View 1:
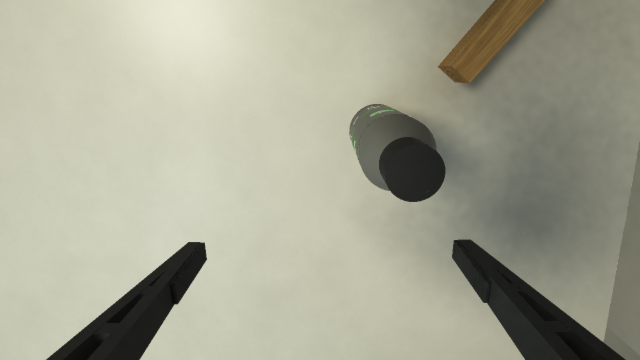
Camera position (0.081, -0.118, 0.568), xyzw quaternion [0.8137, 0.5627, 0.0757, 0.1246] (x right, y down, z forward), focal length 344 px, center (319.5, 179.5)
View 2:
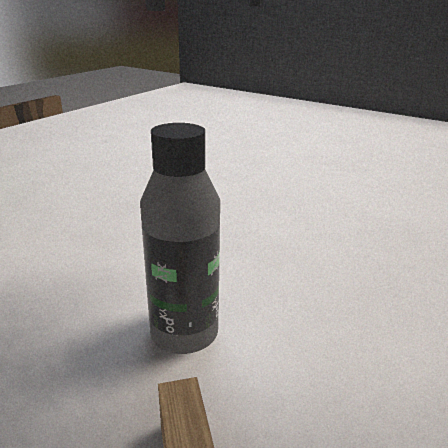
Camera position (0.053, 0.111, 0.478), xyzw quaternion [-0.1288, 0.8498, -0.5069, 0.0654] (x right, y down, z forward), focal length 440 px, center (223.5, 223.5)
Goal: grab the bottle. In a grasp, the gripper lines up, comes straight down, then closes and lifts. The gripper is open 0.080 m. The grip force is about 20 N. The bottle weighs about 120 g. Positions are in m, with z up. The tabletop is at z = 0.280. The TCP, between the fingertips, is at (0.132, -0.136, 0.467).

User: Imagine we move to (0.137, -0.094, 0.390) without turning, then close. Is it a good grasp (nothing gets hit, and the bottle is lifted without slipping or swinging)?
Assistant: Yes

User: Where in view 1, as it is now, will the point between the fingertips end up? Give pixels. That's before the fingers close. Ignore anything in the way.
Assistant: (404, 162)

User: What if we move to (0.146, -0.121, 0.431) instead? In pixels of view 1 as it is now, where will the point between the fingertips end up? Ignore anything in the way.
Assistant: (372, 225)

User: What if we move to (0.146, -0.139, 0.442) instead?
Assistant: (331, 250)
